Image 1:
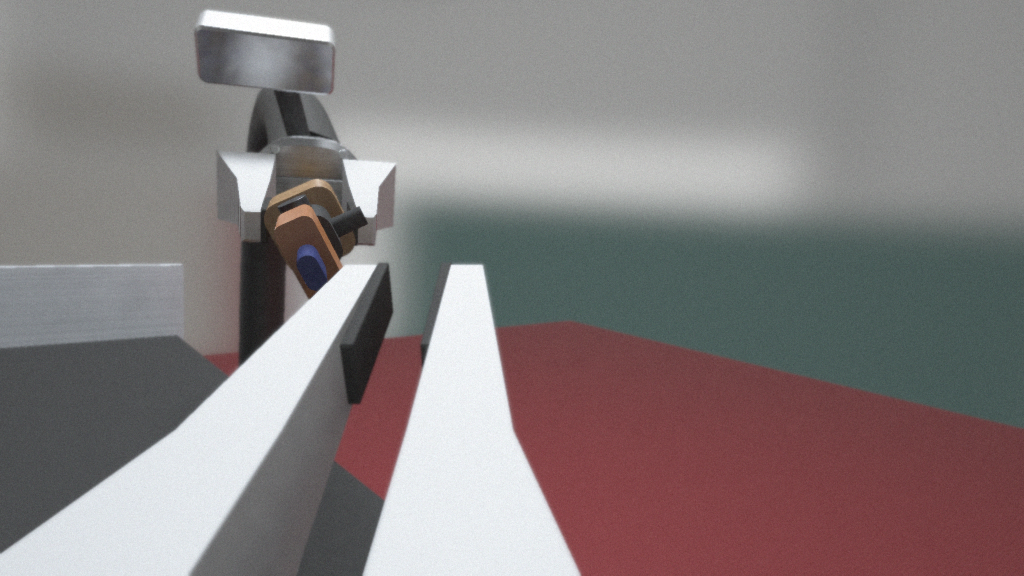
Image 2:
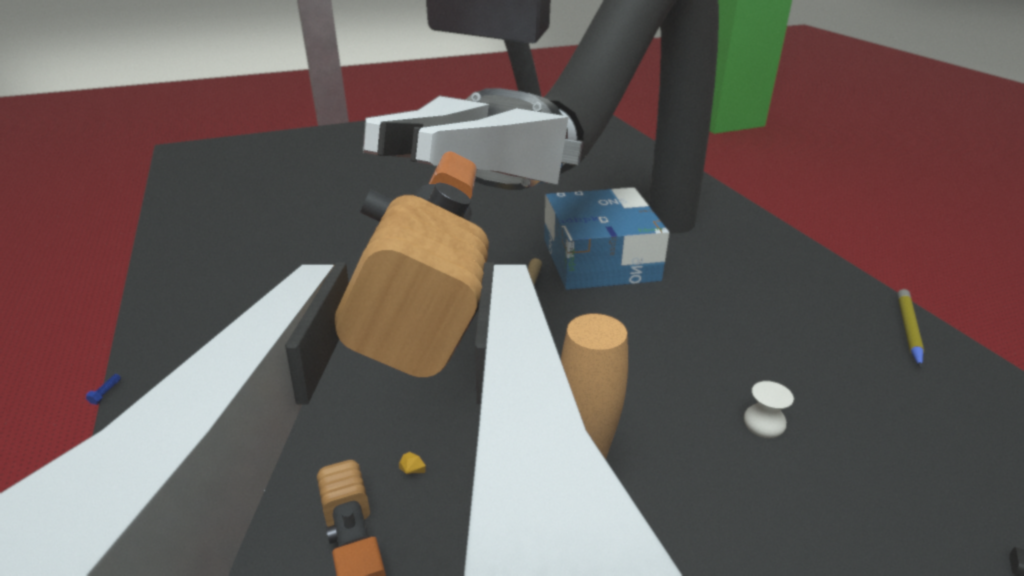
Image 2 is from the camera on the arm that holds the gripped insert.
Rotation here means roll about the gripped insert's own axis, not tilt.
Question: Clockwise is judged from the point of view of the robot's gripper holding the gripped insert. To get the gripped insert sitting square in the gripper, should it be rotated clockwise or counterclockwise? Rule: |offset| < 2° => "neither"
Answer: Counterclockwise
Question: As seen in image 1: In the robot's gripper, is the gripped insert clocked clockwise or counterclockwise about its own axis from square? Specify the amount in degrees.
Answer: 27.8° counterclockwise
